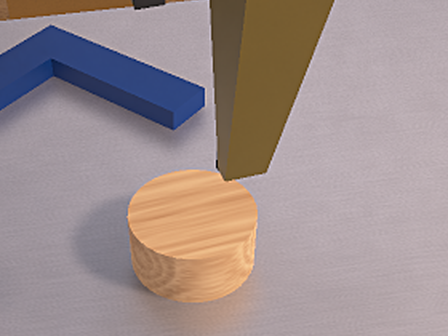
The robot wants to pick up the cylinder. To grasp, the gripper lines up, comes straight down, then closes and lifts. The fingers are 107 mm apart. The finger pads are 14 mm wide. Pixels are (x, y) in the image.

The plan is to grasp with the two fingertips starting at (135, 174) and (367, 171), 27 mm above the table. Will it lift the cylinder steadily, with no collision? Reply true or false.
false
